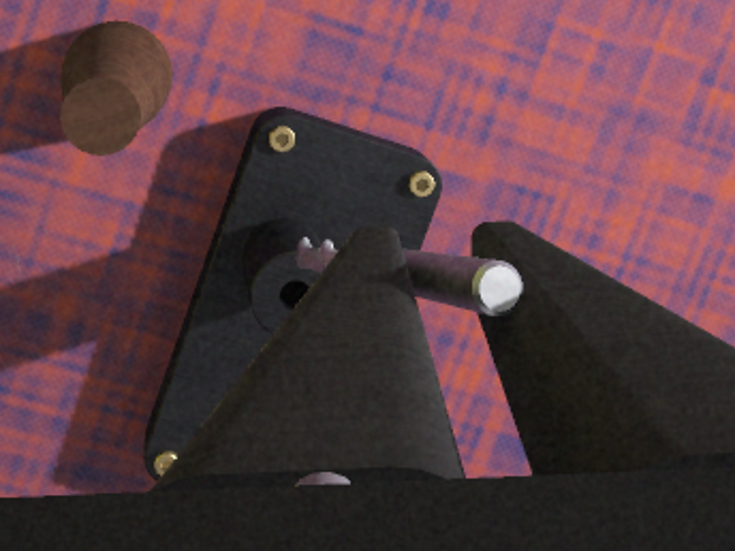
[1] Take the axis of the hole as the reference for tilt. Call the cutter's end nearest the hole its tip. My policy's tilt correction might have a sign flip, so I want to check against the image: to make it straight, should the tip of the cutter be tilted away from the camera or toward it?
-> The tip should be tilted toward the camera.
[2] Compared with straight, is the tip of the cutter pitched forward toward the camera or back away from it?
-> The tip is pitched back away from the camera.
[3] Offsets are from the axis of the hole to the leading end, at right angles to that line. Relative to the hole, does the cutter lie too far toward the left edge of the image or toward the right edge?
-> It lies too far toward the right edge.
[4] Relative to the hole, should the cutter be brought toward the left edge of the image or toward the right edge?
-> It should be brought toward the left edge.
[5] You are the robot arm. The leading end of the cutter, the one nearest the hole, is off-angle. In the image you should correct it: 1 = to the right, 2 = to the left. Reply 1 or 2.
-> 1
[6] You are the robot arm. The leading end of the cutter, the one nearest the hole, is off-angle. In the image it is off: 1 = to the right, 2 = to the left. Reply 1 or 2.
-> 2
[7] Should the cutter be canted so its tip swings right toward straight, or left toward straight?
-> Right
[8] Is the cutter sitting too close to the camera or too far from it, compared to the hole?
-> Too close
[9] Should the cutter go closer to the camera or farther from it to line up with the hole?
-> Farther
